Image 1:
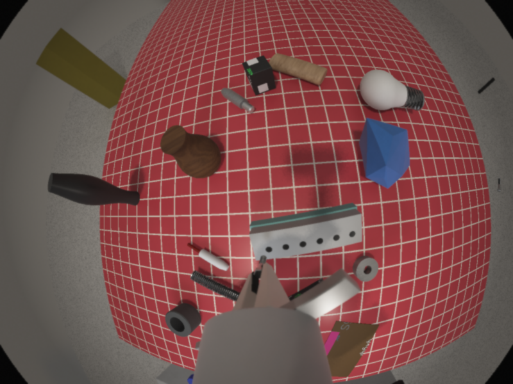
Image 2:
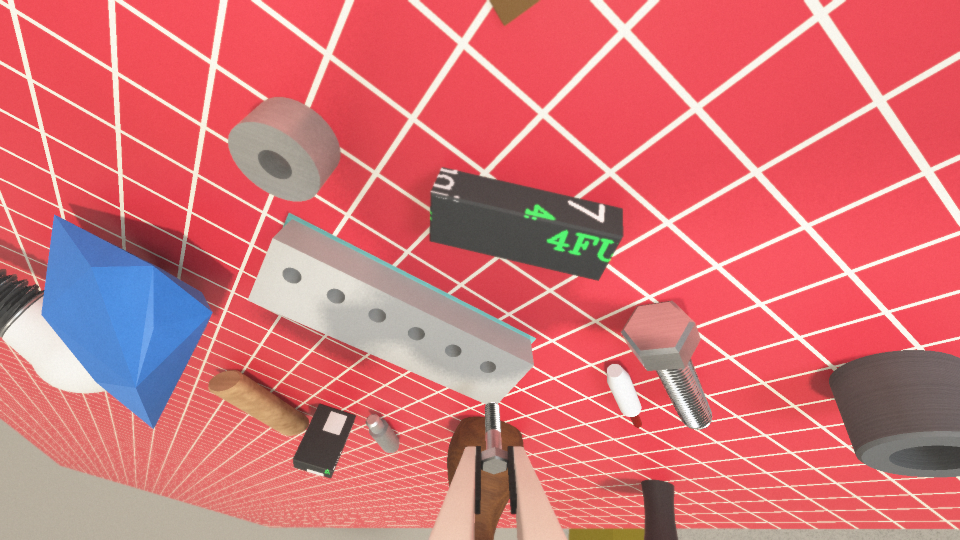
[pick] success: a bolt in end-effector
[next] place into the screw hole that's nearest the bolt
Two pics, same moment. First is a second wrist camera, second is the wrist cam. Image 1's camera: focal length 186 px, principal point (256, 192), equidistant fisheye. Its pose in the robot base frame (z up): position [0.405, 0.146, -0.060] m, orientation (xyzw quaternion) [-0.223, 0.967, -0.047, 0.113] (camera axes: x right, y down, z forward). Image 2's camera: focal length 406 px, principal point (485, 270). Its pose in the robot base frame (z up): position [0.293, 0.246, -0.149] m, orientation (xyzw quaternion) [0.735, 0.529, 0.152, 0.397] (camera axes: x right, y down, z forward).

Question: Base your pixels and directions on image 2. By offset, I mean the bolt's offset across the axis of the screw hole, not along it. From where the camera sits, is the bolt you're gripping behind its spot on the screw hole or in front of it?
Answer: Behind
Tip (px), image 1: (263, 257)
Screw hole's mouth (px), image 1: (268, 249)
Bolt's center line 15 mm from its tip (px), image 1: (260, 269)
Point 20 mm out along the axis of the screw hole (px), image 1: (267, 262)
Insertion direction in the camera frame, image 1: [0.13, -0.23, 0.97]
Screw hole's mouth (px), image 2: (488, 367)
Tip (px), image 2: (491, 406)
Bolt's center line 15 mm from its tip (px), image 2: (493, 446)
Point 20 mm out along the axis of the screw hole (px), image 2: (488, 411)
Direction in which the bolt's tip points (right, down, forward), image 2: [-0.03, -0.53, 0.85]
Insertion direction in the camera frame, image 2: [0.00, -0.51, 0.86]
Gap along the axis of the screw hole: 15.2 mm
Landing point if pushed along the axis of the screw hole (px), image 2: (491, 373)
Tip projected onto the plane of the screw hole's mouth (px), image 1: (265, 248)
